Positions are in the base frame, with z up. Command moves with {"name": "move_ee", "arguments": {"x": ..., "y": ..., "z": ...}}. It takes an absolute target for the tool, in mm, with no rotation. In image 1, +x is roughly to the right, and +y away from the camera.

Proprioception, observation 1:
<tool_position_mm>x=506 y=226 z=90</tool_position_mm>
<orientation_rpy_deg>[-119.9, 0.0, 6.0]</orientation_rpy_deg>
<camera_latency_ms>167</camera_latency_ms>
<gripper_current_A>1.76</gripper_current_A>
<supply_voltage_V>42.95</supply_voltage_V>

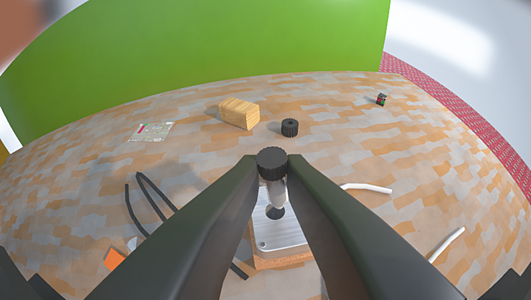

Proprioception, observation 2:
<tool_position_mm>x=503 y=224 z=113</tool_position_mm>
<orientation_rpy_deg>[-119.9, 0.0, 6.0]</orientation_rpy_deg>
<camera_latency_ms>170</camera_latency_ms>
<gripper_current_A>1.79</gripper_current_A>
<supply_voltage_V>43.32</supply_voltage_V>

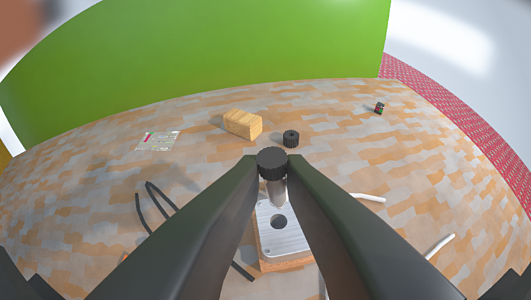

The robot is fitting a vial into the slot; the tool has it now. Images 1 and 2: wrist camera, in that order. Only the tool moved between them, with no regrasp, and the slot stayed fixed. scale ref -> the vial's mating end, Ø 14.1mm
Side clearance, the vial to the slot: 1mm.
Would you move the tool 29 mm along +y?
{"name": "move_ee", "arguments": {"x": 503, "y": 253, "z": 113}}
